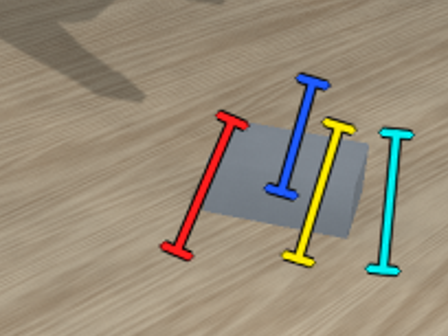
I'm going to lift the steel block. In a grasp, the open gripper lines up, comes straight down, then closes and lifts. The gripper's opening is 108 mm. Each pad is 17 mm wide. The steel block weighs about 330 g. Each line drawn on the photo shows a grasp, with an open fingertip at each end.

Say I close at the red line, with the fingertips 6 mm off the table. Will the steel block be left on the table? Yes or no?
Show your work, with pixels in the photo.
Open fingertips: (176, 251) and (232, 120)
Way in: clear.
The fingers overlap it by 16 mm from their tips.
Width at the pads: 36 mm
Once gripped, the pads press on it head-on.
Weight: about 330 g
Center of mass: (287, 176), 26 mm horizontally from the middle of where it's gripped
The pads can hold that.
Answer: No
